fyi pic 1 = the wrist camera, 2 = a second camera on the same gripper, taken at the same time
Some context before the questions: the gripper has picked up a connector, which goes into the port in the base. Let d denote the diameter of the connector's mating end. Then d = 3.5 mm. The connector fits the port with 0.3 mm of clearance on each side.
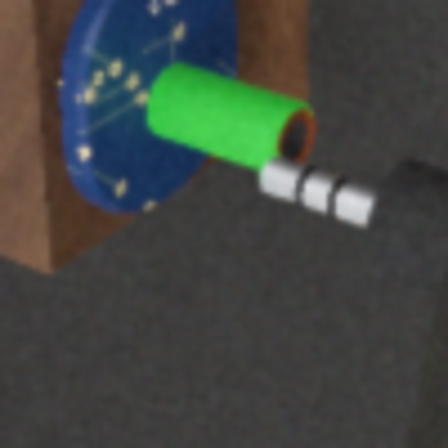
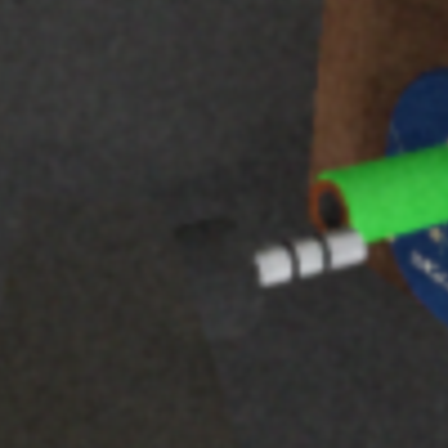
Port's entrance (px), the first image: (295, 140)
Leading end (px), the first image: (267, 171)
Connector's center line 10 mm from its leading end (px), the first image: (358, 203)
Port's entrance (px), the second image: (330, 210)
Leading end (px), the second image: (357, 243)
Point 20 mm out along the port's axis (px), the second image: (151, 255)
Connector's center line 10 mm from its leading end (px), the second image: (268, 265)
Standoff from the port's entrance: 1.4 mm
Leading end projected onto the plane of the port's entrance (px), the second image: (369, 240)
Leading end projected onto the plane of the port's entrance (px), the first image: (255, 167)
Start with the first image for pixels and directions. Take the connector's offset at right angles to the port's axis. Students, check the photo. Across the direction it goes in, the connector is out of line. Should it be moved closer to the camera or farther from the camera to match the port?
Farther
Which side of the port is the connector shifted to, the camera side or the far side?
The camera side, 5.0 mm.
